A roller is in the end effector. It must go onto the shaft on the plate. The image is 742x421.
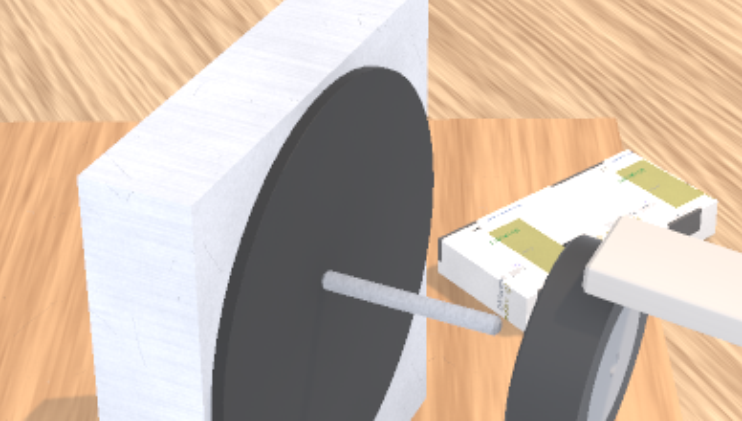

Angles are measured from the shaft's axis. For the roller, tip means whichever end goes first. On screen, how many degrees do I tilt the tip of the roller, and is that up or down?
4°, down

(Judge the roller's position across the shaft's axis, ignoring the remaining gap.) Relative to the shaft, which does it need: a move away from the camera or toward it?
away

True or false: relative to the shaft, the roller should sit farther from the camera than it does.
True

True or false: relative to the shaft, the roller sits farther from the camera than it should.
False

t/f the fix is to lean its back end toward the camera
true

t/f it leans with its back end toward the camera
false

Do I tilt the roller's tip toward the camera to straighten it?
No.
